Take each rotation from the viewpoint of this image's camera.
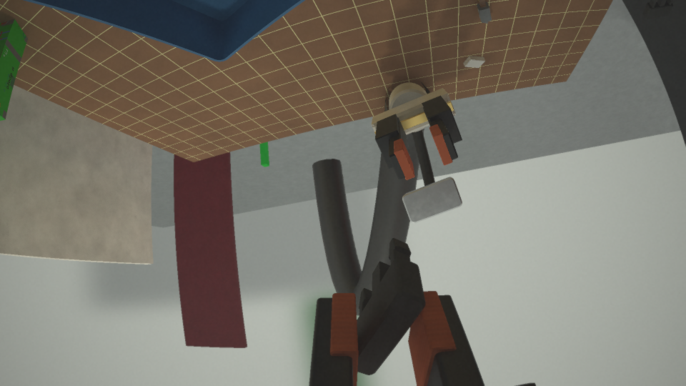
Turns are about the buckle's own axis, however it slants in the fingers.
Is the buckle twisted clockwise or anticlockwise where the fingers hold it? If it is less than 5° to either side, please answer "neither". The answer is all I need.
Clockwise
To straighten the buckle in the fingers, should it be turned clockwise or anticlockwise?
Anticlockwise
